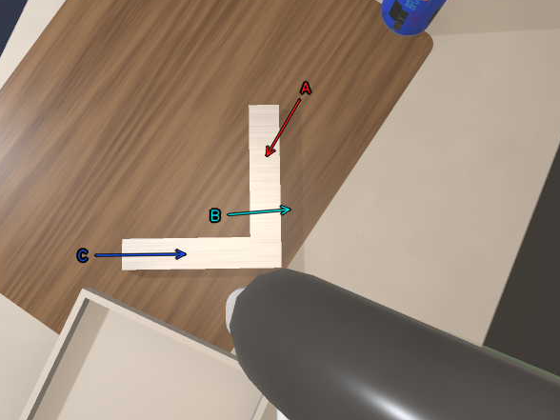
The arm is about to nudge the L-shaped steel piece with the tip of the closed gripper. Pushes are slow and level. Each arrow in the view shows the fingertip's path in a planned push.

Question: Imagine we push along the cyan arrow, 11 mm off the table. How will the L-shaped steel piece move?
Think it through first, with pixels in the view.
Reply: The push goes from [228, 214] to [289, 209].
In the view, it goes mostly right.
The center of mass is at [231, 215].
The push's line passes through the center of mass.
Pushing right, through the center of mass, slides it with almost no turn.
Answer: It slides along with almost no turn.
